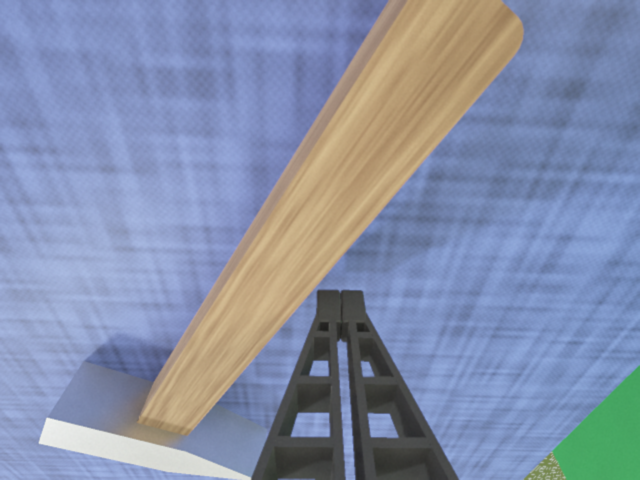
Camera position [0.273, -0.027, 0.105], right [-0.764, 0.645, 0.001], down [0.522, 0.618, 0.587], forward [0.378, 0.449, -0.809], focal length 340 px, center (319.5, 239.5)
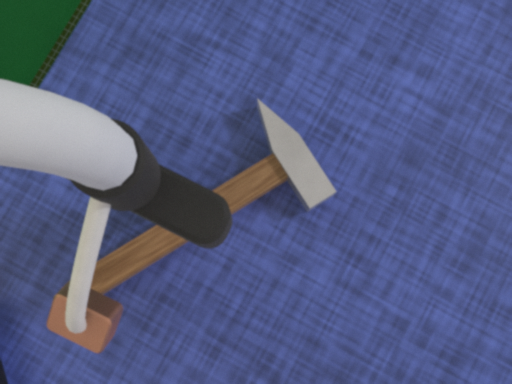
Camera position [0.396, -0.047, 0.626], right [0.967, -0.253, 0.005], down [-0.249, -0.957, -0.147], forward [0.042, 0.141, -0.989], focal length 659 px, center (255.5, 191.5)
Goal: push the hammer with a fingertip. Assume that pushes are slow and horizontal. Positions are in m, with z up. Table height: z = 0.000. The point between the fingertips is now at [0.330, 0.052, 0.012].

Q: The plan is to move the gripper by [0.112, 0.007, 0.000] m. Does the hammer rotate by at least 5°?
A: Yes

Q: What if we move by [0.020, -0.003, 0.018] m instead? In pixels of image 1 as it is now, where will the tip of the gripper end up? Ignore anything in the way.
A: [294, 355]

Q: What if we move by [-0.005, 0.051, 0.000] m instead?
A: [416, 355]

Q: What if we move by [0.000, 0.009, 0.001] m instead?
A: [352, 313]
